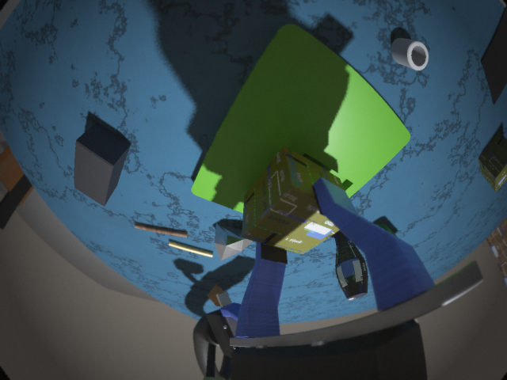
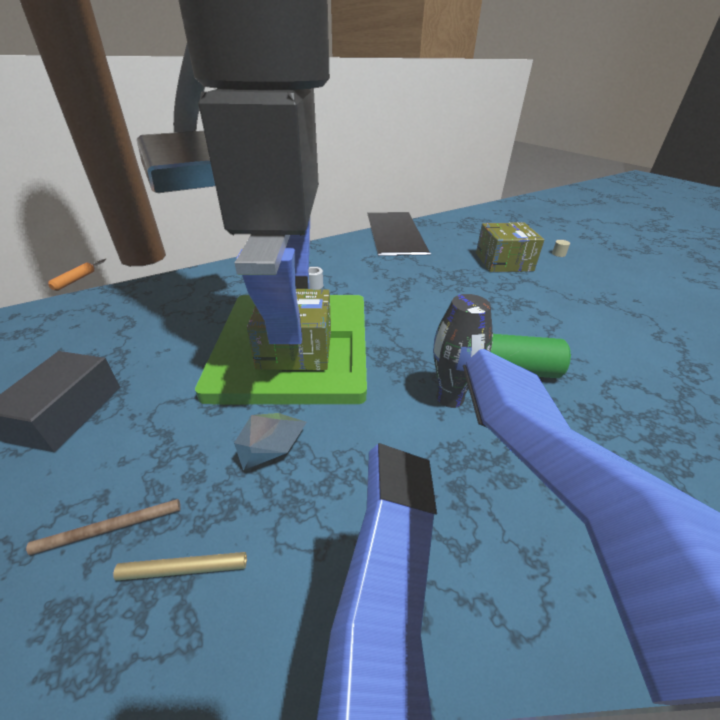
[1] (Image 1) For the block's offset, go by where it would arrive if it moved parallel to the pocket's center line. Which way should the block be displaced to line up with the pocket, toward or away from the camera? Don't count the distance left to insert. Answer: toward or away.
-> away
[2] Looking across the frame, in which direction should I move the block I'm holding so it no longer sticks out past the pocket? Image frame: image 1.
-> To the right.
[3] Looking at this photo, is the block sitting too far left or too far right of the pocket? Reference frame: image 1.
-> It's sitting too far left.
